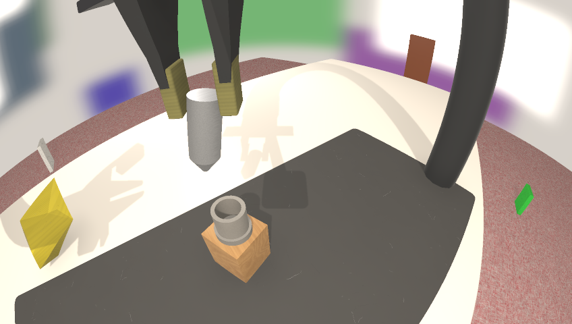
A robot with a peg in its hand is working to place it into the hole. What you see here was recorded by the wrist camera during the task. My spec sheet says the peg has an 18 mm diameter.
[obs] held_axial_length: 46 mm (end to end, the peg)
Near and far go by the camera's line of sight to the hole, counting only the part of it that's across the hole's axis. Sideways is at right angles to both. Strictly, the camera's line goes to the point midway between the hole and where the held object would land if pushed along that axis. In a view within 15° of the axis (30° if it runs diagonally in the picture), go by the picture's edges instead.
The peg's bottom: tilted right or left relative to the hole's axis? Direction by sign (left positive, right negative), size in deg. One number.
10
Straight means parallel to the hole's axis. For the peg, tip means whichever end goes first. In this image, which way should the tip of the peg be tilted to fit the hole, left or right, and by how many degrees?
Right, 10 degrees
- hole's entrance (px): [227, 208]
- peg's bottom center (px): [205, 169]
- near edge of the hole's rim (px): [231, 218]
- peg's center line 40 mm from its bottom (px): [204, 105]
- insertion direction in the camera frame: [0.00, 0.80, 0.60]
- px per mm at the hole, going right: 1.5
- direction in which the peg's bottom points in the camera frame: [-0.19, 0.79, 0.59]
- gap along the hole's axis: 33.4 mm
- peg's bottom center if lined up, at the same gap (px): [218, 169]
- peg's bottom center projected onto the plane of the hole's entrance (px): [216, 208]
